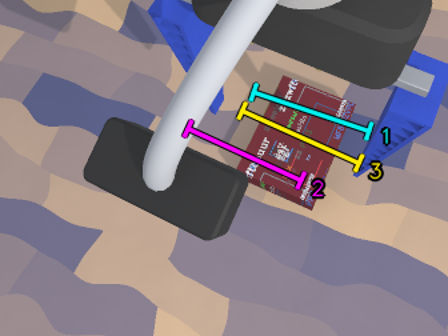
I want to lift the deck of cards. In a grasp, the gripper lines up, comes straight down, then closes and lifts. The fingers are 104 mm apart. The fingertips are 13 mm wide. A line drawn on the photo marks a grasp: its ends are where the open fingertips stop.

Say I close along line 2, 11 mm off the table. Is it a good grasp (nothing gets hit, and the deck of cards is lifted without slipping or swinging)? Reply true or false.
false
